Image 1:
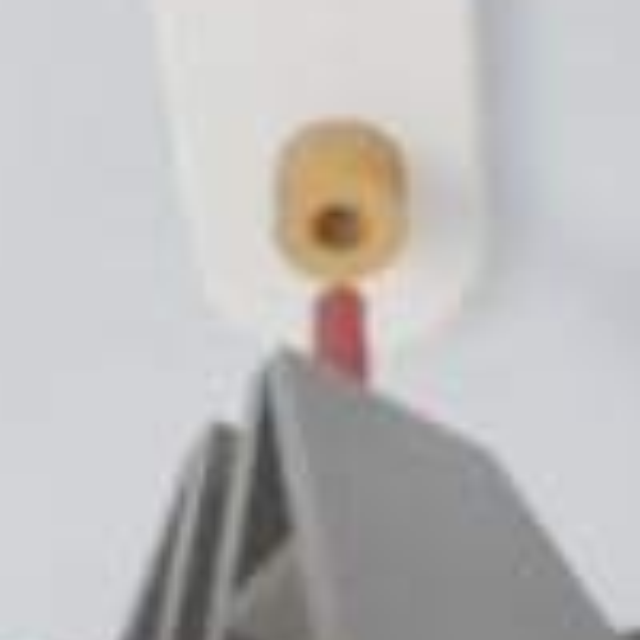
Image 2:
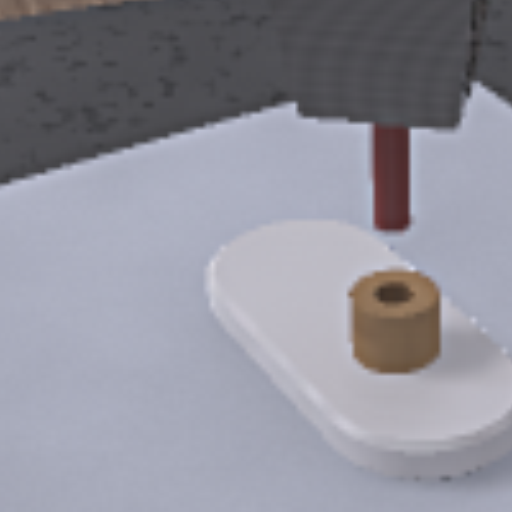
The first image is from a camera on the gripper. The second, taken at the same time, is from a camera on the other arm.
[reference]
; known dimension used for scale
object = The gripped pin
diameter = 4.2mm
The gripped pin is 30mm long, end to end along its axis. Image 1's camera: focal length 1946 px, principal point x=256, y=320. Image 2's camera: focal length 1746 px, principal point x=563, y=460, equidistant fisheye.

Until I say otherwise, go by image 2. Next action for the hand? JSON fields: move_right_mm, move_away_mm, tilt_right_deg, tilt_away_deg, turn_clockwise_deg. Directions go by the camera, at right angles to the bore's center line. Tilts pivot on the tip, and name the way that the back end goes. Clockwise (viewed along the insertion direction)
{"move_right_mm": -0.1, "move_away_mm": 0.2, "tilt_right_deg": 0, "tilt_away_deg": 0, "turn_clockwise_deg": 0}
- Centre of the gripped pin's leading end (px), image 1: x=339, y=305
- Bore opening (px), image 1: x=339, y=230
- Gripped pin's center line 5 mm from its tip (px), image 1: x=340, y=348
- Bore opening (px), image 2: x=394, y=292
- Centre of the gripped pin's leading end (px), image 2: x=392, y=225
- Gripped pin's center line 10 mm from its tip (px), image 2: x=390, y=147
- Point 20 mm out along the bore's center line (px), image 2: x=389, y=137
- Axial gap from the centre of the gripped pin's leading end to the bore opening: 0.0090 m
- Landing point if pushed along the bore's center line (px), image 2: x=394, y=293
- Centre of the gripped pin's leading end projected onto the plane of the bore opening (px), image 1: x=339, y=232
